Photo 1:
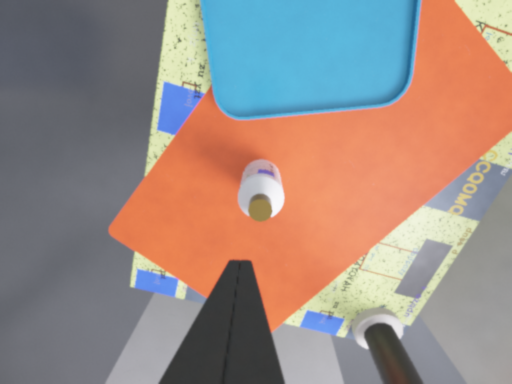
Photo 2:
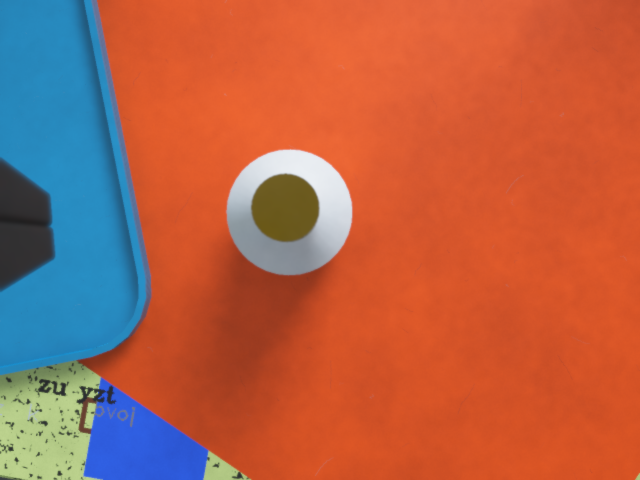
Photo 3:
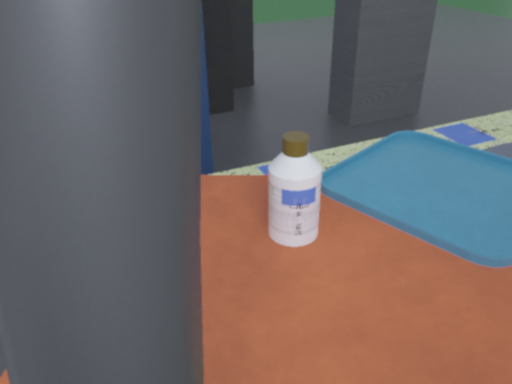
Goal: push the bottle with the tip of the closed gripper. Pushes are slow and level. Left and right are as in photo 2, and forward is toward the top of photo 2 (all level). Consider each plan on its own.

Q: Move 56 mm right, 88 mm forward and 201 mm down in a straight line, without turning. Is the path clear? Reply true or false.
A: true

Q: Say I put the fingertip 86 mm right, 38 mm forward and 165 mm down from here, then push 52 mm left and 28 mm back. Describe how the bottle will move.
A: It starts to tip over.

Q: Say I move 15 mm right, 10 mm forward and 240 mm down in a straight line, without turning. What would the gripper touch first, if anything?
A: The bottle

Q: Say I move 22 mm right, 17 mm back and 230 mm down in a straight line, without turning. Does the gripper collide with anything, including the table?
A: Yes

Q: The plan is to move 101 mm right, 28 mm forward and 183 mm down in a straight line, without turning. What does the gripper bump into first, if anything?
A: Nothing

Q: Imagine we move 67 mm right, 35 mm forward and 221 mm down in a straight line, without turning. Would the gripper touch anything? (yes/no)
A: yes
